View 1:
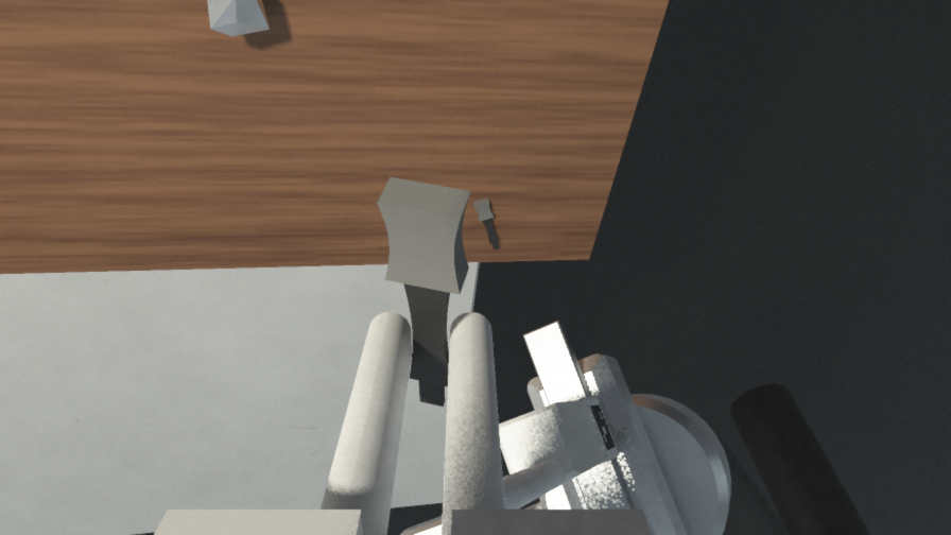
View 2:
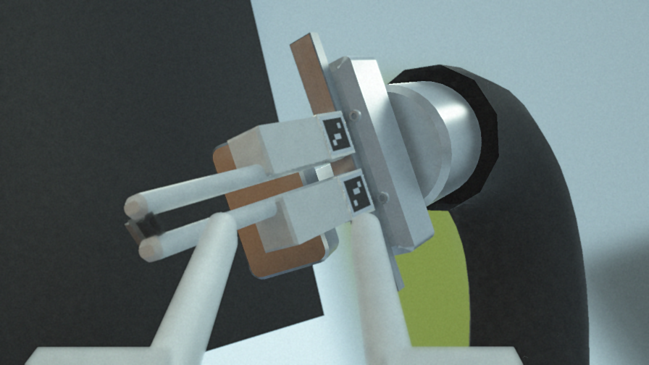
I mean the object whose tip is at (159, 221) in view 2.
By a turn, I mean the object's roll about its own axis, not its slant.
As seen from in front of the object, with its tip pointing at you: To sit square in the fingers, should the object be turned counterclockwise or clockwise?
clockwise

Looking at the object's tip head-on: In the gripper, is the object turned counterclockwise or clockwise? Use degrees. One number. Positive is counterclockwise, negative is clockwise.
14
